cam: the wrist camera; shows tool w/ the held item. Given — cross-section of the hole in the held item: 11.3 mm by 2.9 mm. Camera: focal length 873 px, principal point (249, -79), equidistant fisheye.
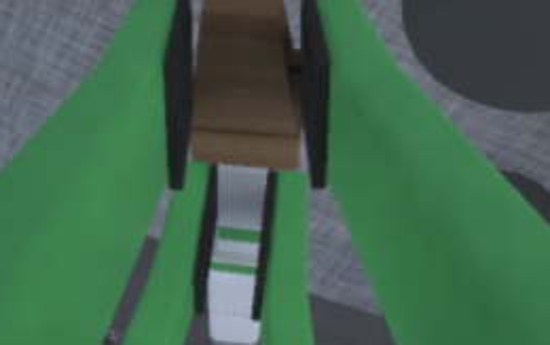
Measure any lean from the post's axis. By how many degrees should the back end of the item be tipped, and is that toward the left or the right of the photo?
3°, toward the right.

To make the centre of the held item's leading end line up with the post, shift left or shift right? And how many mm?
1 mm left

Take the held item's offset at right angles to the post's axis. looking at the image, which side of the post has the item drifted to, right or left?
right

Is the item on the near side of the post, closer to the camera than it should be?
Yes

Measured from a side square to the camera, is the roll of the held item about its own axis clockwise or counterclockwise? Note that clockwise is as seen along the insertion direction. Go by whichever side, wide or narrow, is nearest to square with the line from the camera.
clockwise

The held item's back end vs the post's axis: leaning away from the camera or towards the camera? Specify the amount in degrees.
0°

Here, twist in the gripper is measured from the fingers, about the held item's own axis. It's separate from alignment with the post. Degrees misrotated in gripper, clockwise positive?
+7°
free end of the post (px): (242, 167)
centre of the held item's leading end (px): (247, 140)
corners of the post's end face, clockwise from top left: (218, 160), (268, 165), (267, 174), (217, 168)
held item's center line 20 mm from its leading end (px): (245, 84)
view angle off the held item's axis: 27°
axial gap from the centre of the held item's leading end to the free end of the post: 24 mm
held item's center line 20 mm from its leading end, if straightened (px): (251, 85)
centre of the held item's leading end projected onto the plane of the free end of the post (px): (244, 193)
